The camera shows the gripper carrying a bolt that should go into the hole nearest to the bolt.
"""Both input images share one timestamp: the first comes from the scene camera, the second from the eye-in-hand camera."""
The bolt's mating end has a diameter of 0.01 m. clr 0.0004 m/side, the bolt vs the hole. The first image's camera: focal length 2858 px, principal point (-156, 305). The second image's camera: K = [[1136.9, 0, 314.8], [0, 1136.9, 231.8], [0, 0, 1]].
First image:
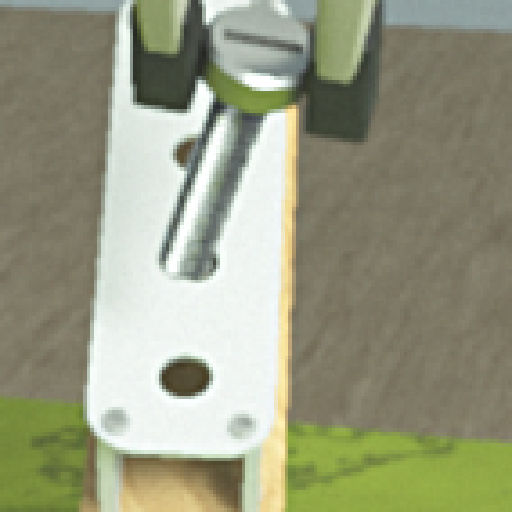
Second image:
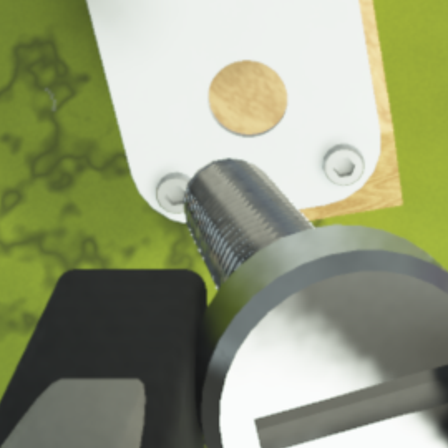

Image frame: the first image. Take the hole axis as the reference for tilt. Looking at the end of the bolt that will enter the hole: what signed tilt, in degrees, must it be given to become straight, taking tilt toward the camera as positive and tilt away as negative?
-5°
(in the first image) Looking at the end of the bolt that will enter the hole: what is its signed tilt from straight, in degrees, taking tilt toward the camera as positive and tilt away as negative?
5°
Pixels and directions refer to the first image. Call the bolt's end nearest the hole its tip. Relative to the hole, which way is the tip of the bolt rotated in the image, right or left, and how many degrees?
Left, 14 degrees
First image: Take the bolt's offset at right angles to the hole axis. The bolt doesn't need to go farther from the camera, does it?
Yes, it does.
